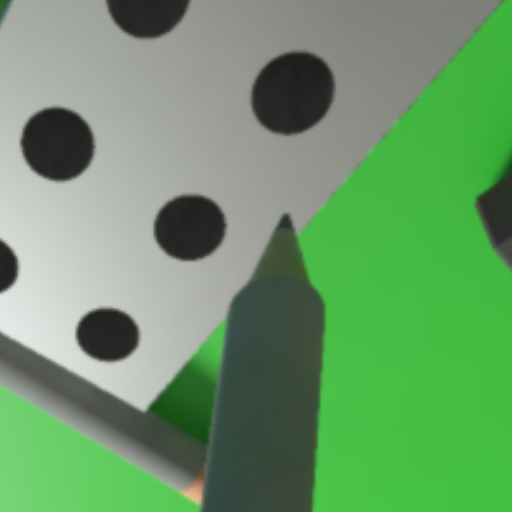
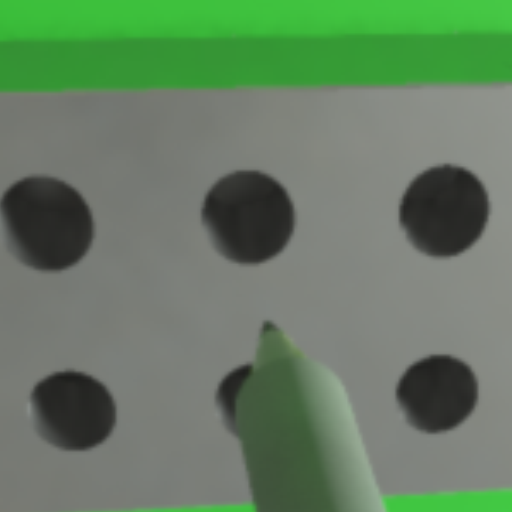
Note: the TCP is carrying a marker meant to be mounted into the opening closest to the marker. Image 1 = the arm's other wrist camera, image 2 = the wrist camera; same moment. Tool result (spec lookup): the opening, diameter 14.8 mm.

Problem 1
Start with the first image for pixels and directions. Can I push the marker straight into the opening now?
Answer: Yes. It's lined up and straight, so guide it straight in.
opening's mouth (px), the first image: (292, 94)
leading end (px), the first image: (286, 217)
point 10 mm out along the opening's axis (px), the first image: (290, 122)
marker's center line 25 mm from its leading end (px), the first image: (275, 316)
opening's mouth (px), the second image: (248, 218)
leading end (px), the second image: (268, 325)
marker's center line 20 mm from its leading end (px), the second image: (286, 392)
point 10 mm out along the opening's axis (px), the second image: (252, 242)
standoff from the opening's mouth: 39.6 mm
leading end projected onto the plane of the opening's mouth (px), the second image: (248, 218)
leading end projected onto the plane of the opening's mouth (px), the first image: (292, 94)
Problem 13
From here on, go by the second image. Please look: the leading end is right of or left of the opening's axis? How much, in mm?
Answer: 0.0 mm
